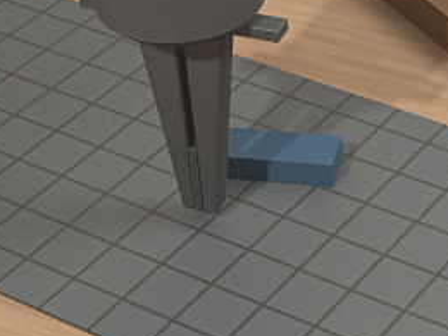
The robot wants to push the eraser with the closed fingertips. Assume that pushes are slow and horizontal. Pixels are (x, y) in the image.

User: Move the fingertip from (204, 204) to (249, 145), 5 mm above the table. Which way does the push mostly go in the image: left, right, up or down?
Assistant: up

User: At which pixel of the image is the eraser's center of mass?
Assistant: (276, 156)

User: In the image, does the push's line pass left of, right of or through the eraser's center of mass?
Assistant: Left of it

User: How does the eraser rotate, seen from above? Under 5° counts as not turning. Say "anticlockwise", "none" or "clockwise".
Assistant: clockwise
